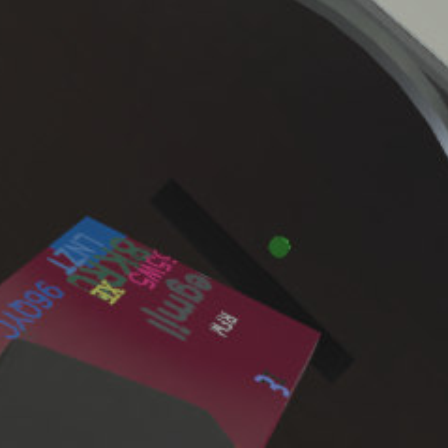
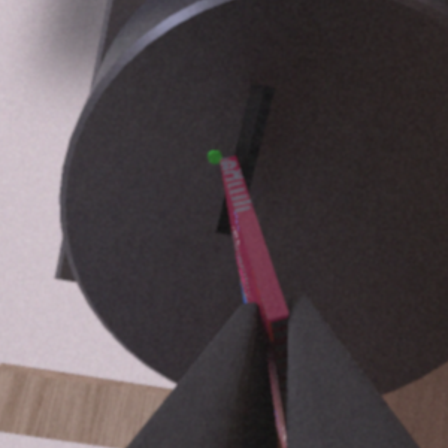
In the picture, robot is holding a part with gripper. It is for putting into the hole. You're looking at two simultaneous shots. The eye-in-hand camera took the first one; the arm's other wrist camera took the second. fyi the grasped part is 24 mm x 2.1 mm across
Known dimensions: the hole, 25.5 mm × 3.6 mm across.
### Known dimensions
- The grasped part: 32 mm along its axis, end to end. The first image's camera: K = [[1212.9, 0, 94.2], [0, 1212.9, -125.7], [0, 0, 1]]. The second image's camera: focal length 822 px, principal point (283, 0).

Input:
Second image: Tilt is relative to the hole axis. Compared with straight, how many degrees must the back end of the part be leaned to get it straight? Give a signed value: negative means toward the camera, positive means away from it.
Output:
-2.5°
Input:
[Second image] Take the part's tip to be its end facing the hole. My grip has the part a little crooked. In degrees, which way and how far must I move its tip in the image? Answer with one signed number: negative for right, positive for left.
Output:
-9.2°
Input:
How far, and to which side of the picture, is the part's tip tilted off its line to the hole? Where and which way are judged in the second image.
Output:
9.2° to the left
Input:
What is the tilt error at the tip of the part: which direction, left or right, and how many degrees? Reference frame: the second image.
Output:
Left, 9.2°
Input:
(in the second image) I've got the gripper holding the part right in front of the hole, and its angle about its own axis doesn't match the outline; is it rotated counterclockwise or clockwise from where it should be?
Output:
It's rotated 21.0° counterclockwise from where it should be.
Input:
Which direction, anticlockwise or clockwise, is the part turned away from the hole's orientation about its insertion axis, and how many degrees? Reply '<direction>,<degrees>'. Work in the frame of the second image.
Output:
anticlockwise,21.0
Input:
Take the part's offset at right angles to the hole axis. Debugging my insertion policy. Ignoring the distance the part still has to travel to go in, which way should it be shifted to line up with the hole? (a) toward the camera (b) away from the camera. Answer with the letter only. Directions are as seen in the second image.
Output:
a
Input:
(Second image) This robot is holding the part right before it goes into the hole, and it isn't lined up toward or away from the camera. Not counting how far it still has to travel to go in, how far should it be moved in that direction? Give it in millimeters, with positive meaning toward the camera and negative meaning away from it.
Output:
+3.8 mm
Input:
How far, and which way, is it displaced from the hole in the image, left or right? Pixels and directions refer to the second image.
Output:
0.9 mm left
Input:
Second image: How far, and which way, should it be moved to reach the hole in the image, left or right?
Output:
0.9 mm right
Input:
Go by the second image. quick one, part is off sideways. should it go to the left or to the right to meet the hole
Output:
to the right
